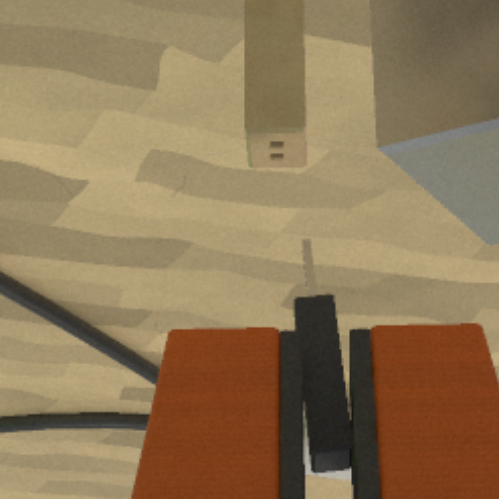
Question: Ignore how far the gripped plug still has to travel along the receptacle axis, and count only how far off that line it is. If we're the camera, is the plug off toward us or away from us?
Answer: away from us
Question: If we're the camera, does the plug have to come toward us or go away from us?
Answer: toward us
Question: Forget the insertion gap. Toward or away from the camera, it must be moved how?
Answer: Toward the camera
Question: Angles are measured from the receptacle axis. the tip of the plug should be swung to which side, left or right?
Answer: right
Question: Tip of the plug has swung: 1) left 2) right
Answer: 1
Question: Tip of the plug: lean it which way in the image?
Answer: Right
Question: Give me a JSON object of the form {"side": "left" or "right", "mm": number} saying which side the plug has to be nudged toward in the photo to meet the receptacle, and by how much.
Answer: {"side": "left", "mm": 3}
